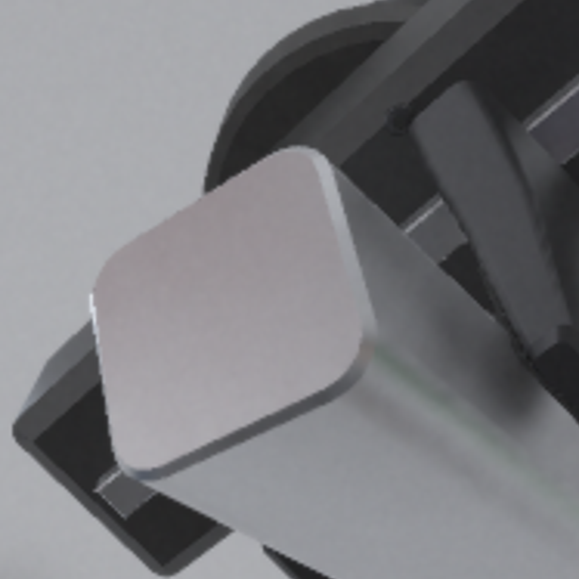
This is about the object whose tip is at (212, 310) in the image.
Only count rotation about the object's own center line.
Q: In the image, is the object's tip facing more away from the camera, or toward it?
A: toward
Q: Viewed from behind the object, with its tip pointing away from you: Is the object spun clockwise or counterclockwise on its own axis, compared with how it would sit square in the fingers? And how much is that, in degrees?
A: counterclockwise, 14.0 deg
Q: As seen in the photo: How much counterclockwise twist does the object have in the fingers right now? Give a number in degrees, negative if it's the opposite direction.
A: -14.0
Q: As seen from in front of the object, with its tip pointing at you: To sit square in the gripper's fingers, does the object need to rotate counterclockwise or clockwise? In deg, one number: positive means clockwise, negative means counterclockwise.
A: -14.0
